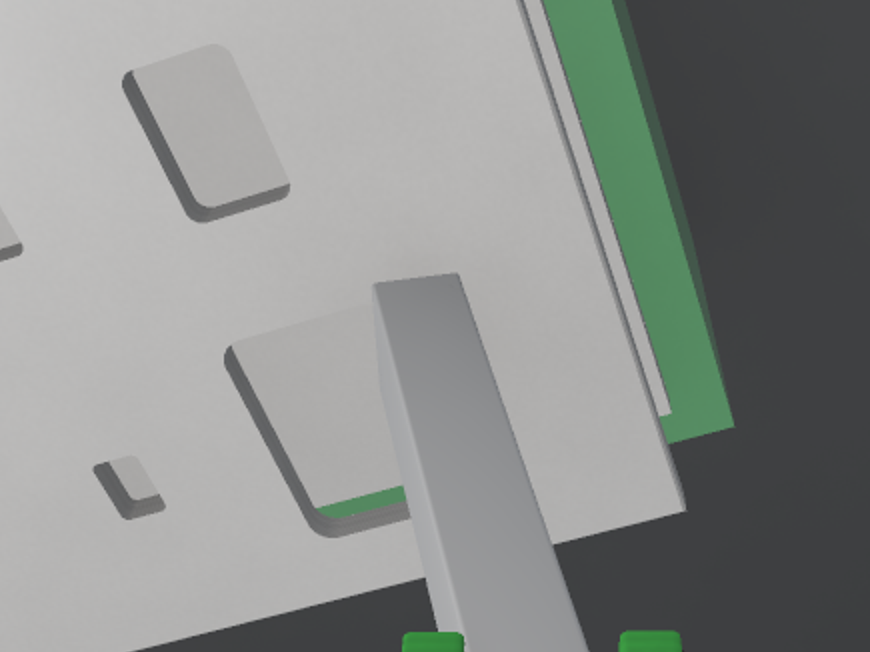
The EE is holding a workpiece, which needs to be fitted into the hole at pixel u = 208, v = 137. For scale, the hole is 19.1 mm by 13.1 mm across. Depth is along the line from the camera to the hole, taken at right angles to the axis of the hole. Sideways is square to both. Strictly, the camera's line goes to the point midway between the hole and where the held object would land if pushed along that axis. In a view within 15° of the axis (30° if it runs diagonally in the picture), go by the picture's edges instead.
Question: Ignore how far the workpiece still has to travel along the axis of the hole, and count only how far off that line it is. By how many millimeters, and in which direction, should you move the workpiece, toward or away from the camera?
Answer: 12.8 mm toward the camera

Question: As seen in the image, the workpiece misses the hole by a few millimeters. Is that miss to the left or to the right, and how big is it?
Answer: To the right, 29.3 mm

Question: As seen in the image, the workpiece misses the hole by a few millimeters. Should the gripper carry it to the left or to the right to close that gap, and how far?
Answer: To the left, 29.3 mm

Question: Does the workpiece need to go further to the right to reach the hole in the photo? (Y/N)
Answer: N

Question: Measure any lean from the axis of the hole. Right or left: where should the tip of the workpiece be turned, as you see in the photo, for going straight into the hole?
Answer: right

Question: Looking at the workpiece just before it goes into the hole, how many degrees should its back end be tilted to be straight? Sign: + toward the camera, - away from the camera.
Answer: +2°

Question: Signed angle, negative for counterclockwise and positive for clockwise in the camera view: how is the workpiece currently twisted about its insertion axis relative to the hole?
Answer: 18°

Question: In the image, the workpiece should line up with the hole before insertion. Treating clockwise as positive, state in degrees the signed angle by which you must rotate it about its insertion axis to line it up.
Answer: -18°

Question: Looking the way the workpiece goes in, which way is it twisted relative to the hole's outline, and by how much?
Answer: Clockwise, 18°
